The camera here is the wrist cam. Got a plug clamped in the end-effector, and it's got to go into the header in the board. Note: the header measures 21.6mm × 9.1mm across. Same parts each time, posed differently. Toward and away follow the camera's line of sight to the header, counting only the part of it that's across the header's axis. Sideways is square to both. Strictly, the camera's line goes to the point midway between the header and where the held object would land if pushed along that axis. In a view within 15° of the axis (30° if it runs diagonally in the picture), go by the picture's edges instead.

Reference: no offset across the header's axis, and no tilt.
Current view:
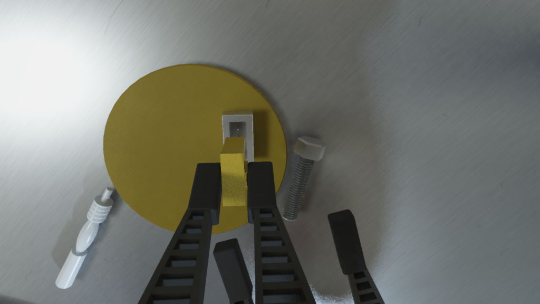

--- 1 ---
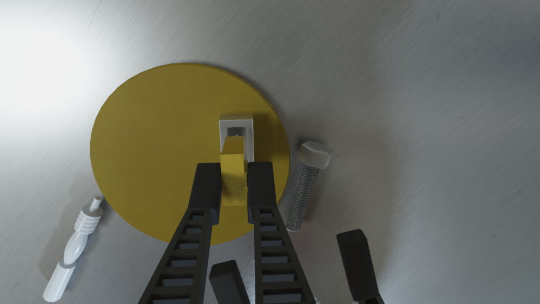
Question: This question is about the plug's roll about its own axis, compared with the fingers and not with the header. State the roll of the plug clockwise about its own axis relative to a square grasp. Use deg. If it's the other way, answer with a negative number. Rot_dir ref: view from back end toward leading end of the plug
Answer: 0
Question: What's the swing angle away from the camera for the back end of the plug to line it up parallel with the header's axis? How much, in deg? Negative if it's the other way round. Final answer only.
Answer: 0
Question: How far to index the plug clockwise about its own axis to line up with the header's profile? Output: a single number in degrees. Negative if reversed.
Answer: 0
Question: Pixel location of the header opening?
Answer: (237, 147)

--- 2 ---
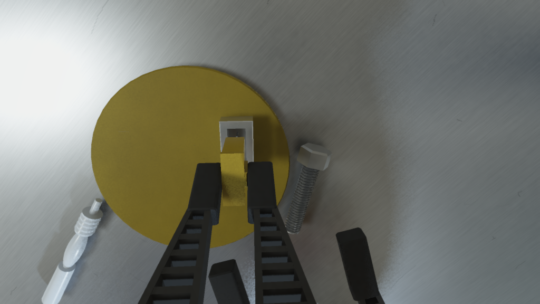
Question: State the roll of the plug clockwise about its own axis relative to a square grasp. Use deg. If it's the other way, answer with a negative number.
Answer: 0
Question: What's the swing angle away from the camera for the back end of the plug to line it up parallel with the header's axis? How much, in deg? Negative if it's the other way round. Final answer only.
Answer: 0
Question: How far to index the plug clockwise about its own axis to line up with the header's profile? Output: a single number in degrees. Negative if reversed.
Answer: 0
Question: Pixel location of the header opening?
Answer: (237, 149)

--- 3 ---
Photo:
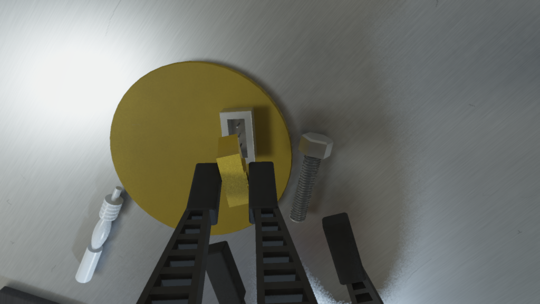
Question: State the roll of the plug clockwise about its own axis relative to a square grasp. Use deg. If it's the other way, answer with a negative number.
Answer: -10
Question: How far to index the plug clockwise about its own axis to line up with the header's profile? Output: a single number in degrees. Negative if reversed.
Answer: +7
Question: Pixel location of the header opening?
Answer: (237, 138)

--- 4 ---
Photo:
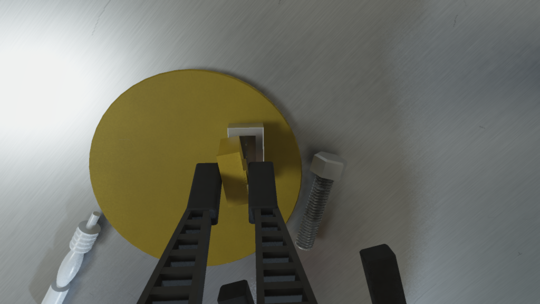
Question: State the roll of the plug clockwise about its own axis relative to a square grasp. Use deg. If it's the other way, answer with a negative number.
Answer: -9
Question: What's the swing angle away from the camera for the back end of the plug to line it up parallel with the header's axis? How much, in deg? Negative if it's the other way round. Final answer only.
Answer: -2
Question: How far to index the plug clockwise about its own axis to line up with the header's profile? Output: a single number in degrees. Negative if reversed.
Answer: +9
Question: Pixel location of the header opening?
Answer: (246, 158)

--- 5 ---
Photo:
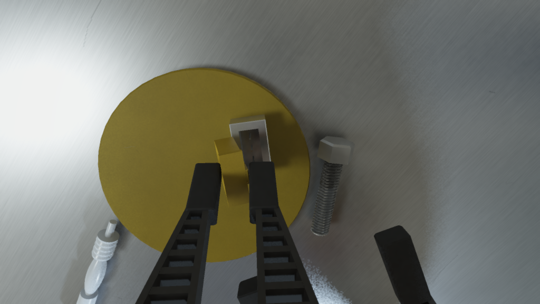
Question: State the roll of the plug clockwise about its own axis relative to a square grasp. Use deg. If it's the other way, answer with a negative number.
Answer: -7
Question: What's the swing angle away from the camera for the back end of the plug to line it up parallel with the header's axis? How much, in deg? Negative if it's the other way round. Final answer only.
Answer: +3
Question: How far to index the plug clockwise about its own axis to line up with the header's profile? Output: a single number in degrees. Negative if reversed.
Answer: 0
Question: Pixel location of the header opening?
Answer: (251, 152)
